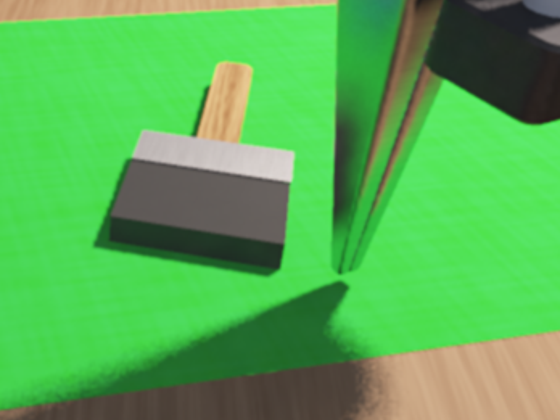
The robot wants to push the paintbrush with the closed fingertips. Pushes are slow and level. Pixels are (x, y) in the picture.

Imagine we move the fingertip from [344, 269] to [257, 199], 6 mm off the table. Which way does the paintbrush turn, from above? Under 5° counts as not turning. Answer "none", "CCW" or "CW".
CW
